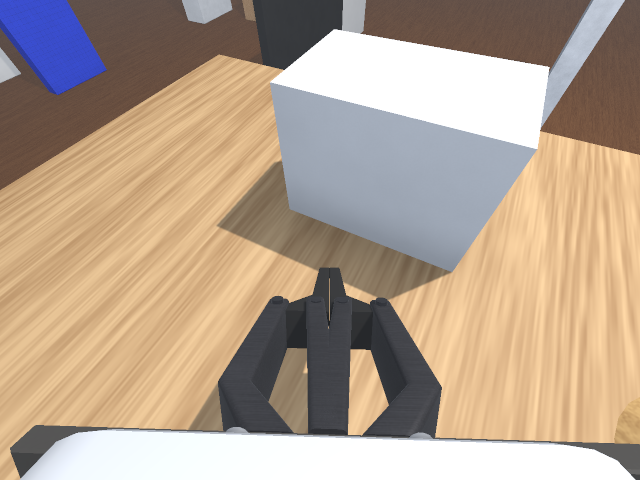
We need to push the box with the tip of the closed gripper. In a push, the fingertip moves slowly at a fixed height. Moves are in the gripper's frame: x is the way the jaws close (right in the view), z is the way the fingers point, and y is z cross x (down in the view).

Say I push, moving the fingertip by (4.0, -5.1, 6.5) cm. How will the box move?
It slides along with almost no turn.

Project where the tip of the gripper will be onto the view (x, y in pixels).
(387, 176)

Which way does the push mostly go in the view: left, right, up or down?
up

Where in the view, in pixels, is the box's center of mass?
(393, 152)
